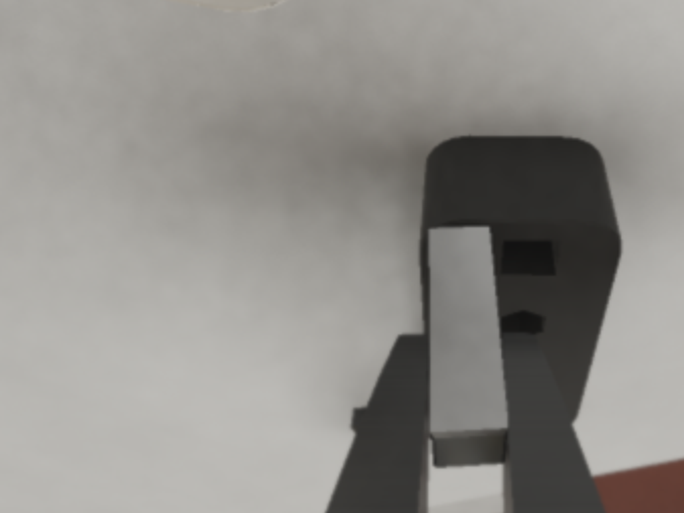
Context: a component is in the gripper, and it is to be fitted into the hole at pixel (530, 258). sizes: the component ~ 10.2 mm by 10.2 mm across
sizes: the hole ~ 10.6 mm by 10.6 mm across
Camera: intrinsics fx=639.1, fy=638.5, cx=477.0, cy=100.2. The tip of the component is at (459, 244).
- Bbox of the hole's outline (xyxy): [500, 240, 561, 275]
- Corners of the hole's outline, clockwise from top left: (503, 240), (561, 240), (555, 275), (500, 275)
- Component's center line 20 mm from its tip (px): (464, 347)
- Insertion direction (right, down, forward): [-0.01, -0.63, 0.77]
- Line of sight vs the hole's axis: 53.4°
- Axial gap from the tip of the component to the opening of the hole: 1.7 mm
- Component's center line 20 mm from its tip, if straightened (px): (457, 349)
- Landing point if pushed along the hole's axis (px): (459, 236)

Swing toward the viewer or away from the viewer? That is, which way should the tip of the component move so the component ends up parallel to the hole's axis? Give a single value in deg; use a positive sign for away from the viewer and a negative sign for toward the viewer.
-1.0

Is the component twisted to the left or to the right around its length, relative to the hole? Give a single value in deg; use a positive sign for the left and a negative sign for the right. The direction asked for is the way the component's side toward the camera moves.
0.6

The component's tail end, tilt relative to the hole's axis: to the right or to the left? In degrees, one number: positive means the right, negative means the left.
3.0

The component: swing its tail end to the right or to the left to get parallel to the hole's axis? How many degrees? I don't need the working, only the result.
3.0° left

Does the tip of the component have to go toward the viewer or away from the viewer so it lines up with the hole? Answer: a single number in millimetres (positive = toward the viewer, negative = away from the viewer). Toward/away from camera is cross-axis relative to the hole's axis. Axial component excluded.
-6.9

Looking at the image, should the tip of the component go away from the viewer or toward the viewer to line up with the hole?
Away
